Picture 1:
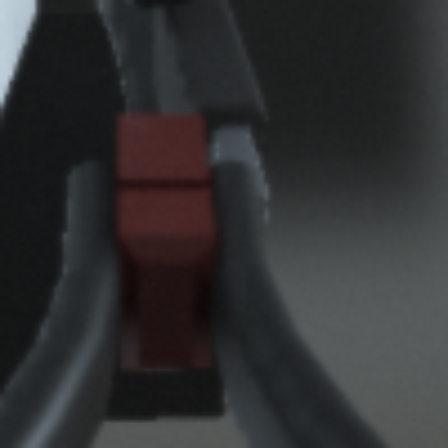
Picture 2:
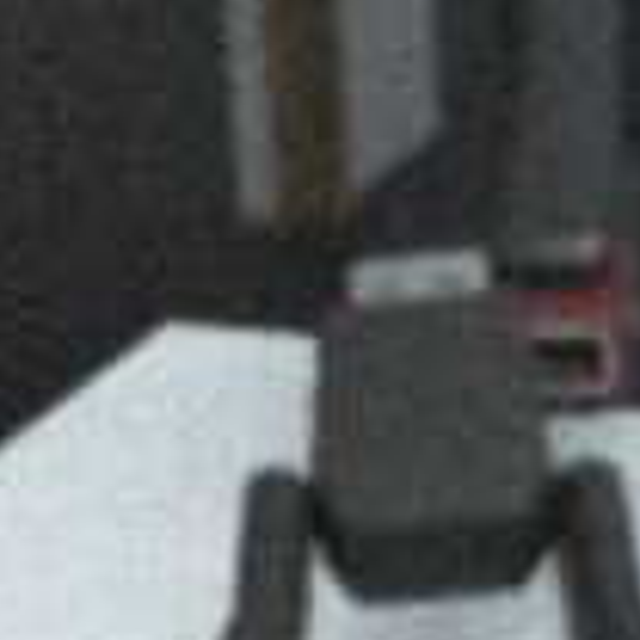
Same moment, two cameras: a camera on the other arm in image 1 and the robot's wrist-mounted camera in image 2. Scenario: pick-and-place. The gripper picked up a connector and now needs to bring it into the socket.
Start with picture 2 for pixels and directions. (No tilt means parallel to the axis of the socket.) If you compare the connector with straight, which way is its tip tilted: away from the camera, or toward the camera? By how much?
Toward the camera, 5 degrees

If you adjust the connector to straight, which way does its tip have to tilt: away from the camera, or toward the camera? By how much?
Away from the camera, 5 degrees

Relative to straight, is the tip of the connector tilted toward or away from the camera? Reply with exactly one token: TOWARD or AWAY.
TOWARD

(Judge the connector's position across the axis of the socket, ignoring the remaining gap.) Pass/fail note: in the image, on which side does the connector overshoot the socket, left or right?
Left

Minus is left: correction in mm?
12.6 mm

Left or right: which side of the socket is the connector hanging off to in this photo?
left

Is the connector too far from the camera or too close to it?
Too close to the camera, by 6.0 mm.

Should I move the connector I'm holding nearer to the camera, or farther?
I should move it farther.

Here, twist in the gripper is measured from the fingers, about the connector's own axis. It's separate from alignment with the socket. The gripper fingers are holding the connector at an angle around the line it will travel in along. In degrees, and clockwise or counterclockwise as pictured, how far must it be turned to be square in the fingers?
5 degrees, clockwise

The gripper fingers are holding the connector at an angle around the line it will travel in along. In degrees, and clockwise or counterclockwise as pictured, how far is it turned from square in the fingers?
5 degrees, counterclockwise

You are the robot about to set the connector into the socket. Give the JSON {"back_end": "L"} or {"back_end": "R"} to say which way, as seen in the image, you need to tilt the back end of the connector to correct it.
{"back_end": "L"}

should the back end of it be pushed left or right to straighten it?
left
